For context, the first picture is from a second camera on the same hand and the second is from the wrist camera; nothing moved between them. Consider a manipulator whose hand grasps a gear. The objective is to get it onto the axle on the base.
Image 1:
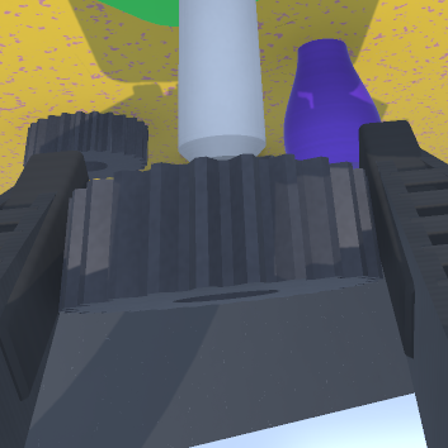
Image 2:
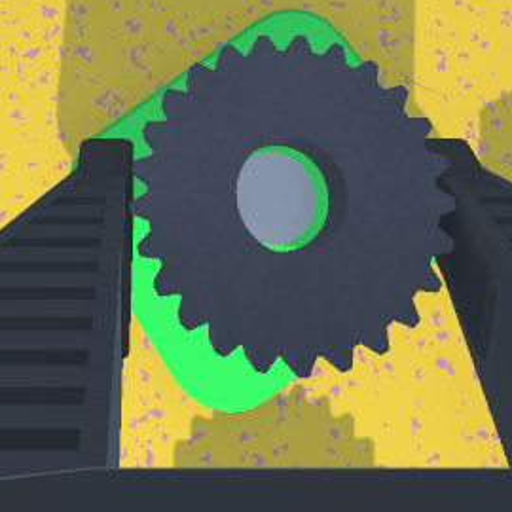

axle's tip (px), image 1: [223, 163]
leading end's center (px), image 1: [223, 193]
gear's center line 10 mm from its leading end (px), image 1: [226, 282]
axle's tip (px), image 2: [274, 197]
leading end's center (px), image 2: [278, 197]
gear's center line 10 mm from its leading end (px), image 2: [290, 195]
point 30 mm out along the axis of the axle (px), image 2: [314, 189]
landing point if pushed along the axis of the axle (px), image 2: [274, 198]
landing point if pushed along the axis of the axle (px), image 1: [222, 163]
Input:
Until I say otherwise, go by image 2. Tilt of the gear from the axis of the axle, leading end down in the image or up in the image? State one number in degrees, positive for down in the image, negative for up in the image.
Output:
0
